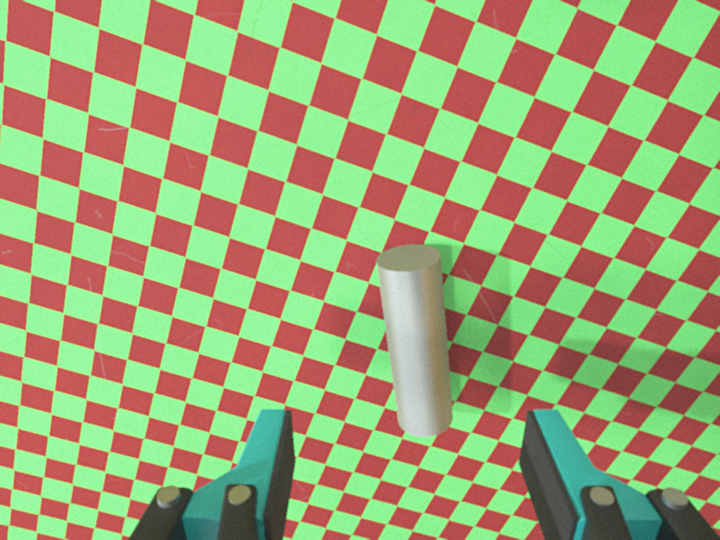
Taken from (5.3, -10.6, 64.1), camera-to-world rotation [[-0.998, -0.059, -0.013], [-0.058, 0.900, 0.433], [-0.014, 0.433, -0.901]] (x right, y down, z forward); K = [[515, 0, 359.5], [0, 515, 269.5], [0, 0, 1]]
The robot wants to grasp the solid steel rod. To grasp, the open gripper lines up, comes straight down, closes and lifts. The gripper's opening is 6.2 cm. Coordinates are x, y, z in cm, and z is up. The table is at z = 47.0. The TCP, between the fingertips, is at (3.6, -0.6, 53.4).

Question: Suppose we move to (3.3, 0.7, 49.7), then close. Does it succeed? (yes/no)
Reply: no

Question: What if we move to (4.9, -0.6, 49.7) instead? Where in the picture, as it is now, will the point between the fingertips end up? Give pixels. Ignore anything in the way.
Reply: (362, 353)

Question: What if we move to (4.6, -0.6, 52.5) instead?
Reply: (371, 412)
